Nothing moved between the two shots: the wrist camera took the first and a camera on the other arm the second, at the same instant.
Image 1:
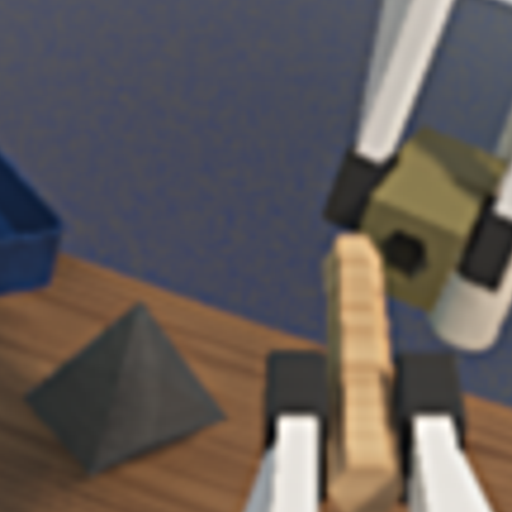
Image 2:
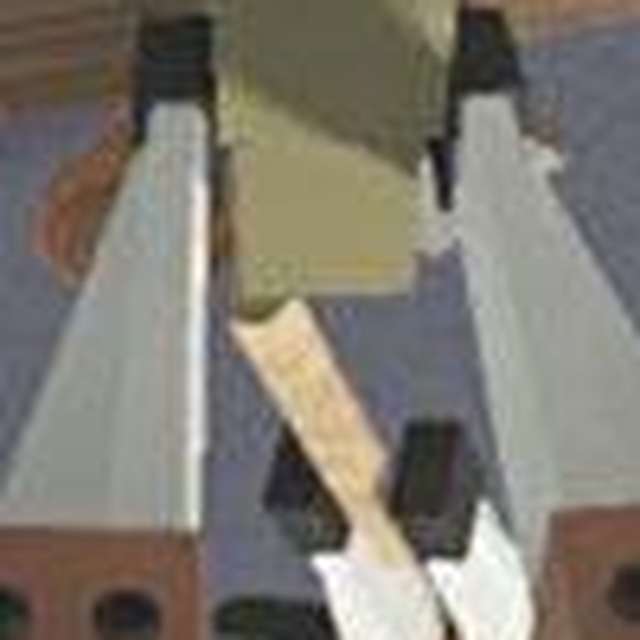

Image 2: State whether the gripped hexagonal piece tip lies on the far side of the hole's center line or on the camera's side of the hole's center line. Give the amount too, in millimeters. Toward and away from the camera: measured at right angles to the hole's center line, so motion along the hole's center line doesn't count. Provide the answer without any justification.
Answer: Camera's side, 0.5 mm

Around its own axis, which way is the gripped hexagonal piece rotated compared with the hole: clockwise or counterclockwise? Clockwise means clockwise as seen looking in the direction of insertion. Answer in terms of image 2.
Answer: Counterclockwise

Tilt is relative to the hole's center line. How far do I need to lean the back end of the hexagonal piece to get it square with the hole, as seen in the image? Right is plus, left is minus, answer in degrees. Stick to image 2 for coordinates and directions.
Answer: -18.1°
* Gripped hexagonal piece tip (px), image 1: (352, 258)
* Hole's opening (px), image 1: (402, 256)
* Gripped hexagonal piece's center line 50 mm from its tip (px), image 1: (361, 420)
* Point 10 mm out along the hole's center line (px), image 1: (389, 275)
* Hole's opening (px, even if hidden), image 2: (323, 237)
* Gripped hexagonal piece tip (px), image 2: (259, 297)
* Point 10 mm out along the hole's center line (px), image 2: (322, 291)
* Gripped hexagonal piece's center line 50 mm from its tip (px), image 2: (374, 495)
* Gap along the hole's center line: 10.4 mm
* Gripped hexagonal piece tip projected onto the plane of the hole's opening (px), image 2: (257, 240)
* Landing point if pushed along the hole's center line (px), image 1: (367, 239)
